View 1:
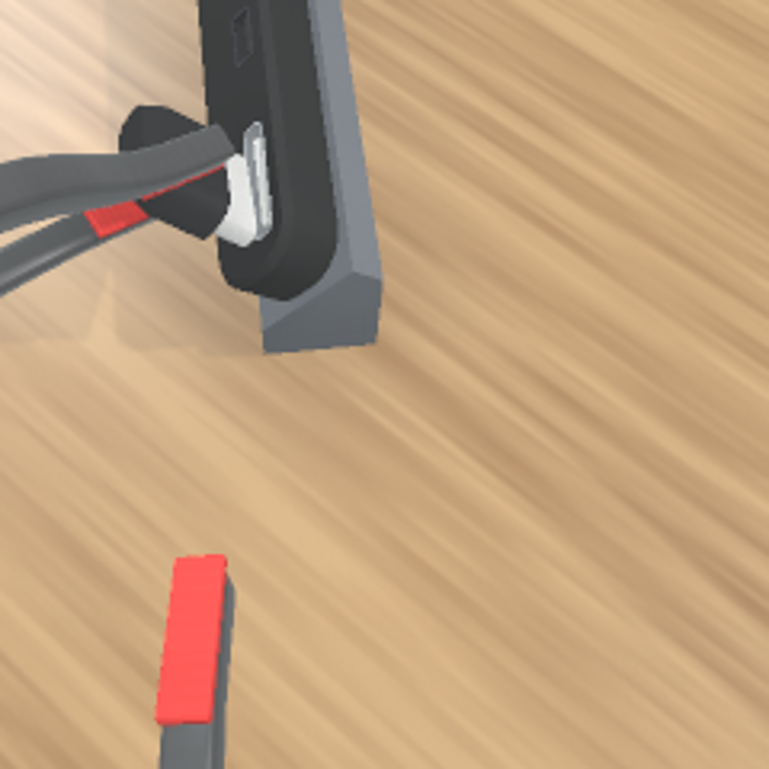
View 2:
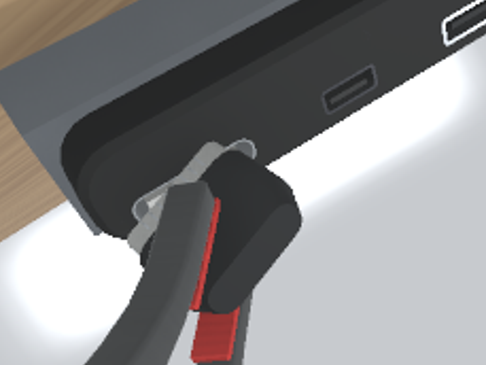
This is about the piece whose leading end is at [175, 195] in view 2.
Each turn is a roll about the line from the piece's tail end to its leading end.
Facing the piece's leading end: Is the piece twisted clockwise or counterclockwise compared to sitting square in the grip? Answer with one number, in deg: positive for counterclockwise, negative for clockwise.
-16
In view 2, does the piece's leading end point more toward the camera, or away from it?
away
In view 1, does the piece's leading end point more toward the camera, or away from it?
away
